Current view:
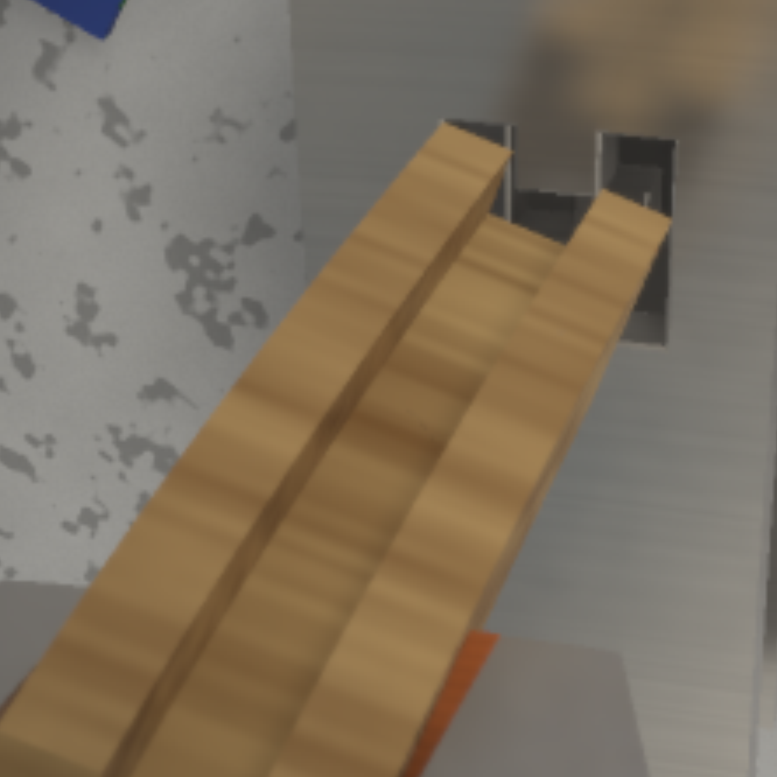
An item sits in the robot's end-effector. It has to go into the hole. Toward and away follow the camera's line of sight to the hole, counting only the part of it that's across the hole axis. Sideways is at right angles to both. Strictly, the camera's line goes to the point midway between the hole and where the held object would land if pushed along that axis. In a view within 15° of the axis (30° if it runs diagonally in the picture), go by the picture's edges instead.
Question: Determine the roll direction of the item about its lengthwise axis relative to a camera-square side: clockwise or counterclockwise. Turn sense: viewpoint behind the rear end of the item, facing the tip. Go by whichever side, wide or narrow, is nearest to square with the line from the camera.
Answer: counterclockwise

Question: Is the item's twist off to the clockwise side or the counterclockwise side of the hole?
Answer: clockwise

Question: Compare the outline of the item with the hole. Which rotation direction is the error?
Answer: Clockwise

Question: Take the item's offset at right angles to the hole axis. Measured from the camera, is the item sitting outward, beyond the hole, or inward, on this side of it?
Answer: Inward

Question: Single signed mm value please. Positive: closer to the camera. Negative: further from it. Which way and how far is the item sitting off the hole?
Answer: 2.7

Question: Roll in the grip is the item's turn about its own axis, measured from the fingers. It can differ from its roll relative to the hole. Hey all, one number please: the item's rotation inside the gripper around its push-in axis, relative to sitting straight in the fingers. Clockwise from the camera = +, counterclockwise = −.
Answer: 19°

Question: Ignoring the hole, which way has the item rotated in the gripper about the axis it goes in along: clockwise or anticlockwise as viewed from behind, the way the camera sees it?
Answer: clockwise

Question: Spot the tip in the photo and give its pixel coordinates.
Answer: (517, 270)

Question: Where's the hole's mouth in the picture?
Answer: (555, 236)

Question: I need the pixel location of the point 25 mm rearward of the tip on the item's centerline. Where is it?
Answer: (431, 406)

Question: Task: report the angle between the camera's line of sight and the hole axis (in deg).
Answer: 31

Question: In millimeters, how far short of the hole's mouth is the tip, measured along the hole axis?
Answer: 13.5 mm

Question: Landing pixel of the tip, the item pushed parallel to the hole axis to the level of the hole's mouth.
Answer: (556, 209)
